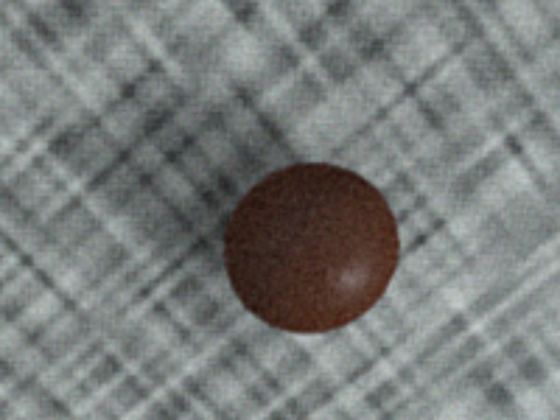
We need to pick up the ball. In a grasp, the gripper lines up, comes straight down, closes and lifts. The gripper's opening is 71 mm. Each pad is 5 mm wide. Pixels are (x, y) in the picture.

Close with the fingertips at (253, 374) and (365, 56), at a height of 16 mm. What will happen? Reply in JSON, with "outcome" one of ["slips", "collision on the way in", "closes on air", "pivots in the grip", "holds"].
{"outcome": "holds"}
